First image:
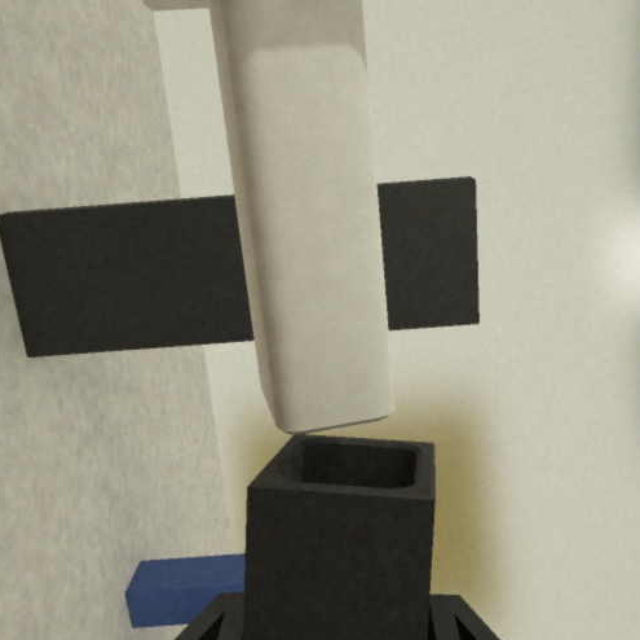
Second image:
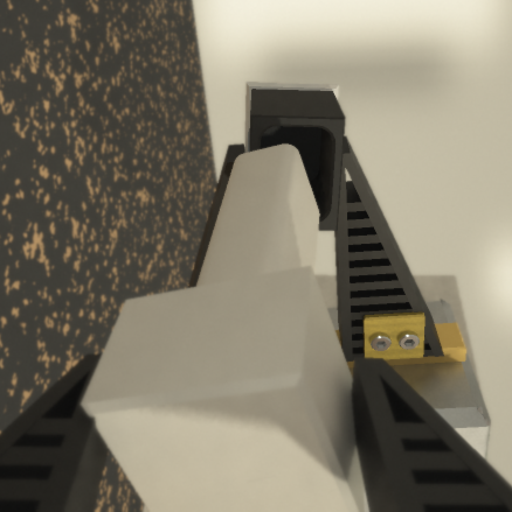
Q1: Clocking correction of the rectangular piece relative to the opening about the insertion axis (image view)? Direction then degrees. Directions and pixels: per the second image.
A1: CW 19 deg
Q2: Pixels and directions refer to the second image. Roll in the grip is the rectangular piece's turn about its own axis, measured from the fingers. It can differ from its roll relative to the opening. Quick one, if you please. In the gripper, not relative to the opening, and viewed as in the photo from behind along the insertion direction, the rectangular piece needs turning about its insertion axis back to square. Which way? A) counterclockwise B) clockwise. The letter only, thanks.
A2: B
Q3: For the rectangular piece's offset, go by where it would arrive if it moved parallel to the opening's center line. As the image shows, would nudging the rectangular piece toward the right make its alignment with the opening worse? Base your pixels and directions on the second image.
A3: No
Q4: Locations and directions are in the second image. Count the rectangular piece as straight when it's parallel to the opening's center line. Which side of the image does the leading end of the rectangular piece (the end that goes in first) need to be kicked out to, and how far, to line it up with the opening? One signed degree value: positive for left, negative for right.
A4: 8°
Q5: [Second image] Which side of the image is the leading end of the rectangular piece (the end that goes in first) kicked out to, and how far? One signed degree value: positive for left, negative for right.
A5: -8°
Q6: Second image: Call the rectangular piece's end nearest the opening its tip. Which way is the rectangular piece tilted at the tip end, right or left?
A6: Right
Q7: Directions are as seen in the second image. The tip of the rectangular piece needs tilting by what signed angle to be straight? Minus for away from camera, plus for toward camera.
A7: -10°
